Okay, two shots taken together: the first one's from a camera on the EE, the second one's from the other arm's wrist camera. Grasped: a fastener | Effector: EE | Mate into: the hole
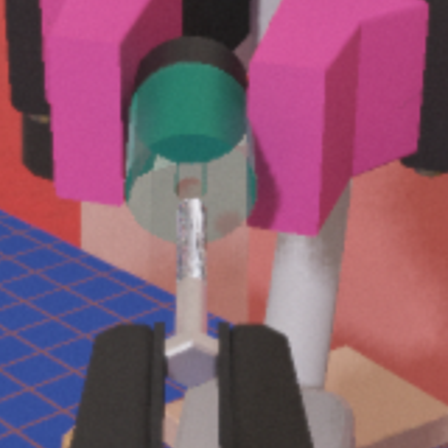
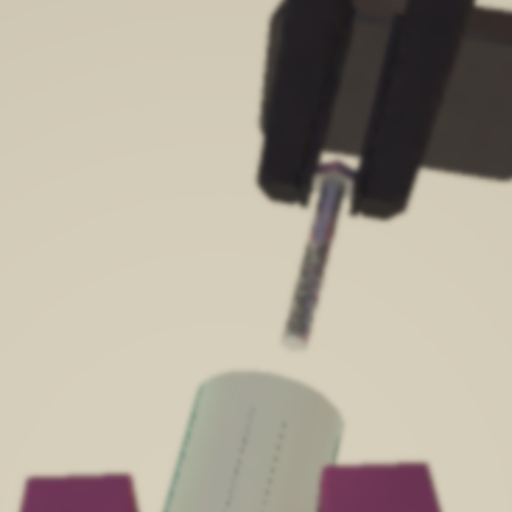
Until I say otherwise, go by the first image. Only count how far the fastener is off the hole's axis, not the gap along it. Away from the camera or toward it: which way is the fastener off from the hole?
toward
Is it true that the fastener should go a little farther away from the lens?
Yes
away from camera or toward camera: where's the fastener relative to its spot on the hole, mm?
toward camera, 6.2 mm
